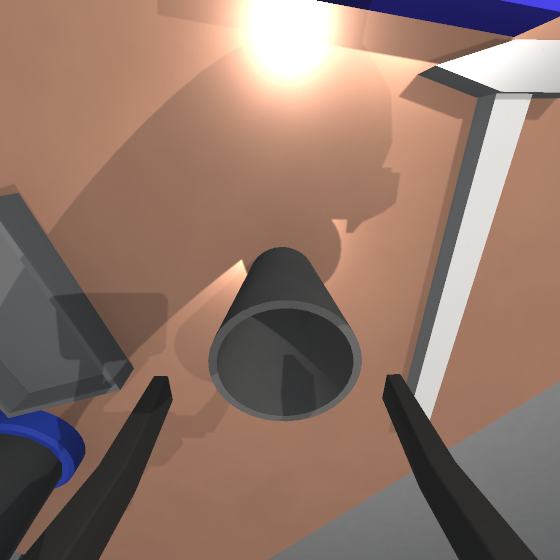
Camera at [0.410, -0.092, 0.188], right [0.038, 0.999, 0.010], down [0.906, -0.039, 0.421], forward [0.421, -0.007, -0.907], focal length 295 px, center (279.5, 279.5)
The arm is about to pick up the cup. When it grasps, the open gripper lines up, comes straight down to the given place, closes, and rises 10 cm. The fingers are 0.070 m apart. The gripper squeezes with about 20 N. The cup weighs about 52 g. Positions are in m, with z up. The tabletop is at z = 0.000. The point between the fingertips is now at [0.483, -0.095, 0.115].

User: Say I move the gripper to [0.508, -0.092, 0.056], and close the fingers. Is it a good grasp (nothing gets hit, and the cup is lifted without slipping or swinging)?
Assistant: Yes

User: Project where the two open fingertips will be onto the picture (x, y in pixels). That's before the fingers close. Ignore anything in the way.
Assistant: [219, 341] and [348, 340]

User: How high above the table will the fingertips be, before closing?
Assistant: 0.056 m
